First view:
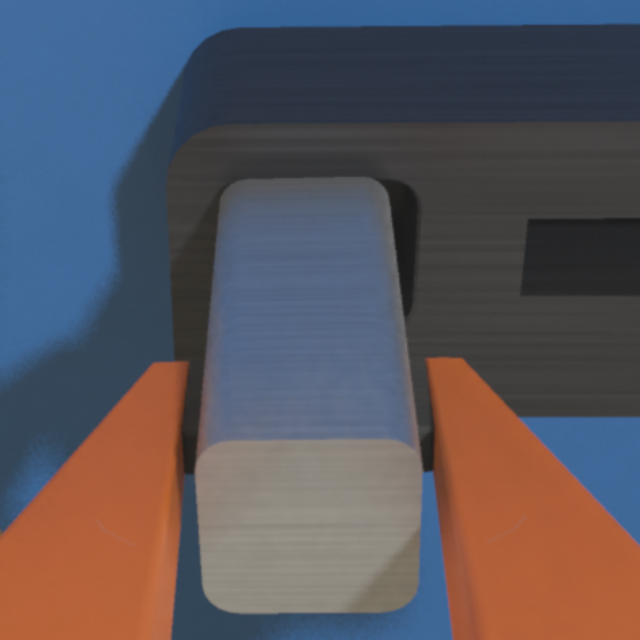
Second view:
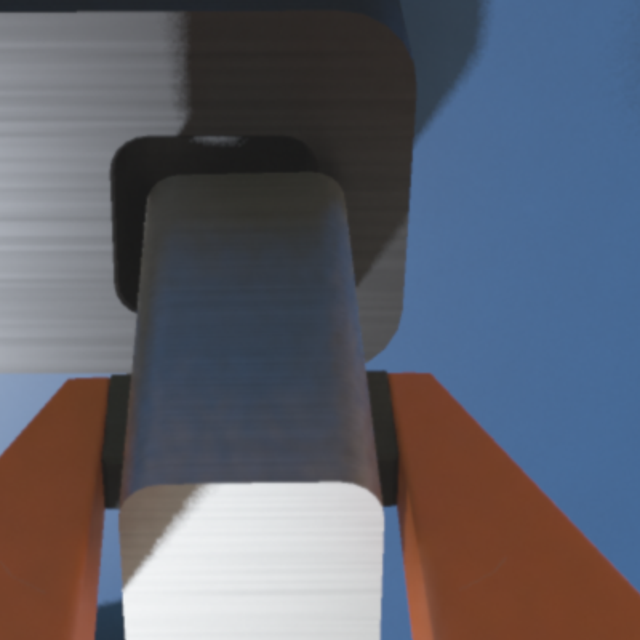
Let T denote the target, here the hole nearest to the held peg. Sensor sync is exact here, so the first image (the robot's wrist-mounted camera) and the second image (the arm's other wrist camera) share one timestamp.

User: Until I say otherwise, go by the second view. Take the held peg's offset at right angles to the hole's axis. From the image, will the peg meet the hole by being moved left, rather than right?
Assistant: Yes
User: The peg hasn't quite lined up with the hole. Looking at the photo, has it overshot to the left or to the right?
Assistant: It has overshot to the right.
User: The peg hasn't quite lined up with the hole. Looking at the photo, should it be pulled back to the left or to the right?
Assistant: It should be pulled back to the left.
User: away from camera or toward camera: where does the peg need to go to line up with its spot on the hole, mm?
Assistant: toward camera, 2.4 mm
